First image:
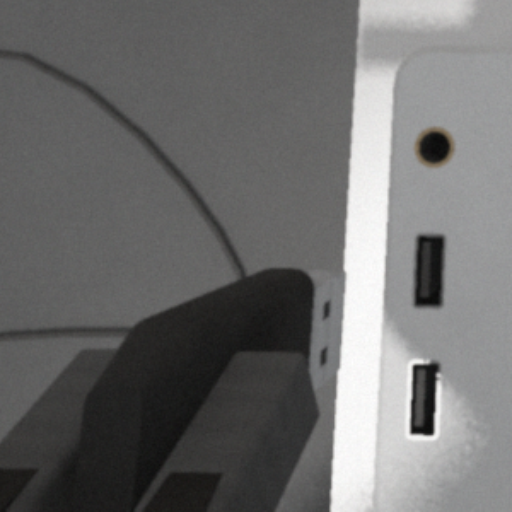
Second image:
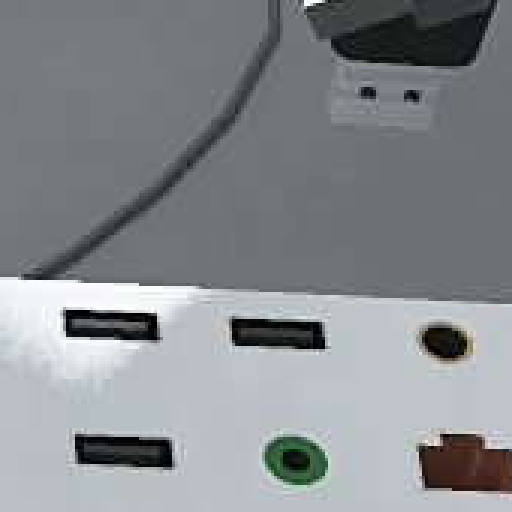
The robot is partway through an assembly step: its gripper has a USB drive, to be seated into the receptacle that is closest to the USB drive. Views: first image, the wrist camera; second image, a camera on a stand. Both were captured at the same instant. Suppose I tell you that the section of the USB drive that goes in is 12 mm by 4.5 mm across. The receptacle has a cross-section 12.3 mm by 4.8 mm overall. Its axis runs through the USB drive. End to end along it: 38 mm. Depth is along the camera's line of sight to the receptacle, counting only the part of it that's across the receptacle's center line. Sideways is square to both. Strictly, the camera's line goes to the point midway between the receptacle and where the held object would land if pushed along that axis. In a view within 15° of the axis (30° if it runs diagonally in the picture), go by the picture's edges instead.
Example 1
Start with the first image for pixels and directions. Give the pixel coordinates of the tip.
(327, 319)

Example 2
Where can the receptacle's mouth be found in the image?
(429, 270)

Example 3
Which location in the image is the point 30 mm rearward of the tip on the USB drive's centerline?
(174, 417)

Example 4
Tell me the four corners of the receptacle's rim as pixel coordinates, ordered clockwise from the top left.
(417, 235), (443, 236), (440, 306), (414, 306)

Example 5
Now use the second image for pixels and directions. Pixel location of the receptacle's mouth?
(277, 334)

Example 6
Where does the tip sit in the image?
(376, 114)

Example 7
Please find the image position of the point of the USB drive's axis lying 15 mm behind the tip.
(407, 27)

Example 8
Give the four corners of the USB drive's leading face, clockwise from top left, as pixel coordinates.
(325, 97), (422, 104), (427, 130), (330, 123)

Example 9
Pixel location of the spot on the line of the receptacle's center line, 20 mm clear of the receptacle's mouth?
(309, 232)

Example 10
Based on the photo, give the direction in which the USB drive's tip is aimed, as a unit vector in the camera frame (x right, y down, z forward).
[-0.05, 0.66, 0.75]

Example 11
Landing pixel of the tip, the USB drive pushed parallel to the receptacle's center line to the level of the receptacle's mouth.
(306, 334)

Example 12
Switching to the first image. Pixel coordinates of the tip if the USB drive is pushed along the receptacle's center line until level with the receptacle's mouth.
(428, 249)

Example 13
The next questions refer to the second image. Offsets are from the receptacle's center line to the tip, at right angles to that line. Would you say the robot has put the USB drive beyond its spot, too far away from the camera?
Yes

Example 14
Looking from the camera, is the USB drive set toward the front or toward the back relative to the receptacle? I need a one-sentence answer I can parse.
It is set toward the back.

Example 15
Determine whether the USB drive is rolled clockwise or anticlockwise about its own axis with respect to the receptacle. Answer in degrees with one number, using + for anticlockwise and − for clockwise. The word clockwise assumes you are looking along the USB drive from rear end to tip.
0

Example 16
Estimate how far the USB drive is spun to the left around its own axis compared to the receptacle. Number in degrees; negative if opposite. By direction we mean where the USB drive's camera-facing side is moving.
0

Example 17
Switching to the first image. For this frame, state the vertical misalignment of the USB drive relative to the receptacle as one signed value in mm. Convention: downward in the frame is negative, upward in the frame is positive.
+3.8 mm

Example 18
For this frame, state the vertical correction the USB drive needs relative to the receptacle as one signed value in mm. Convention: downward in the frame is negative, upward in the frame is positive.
-3.8 mm
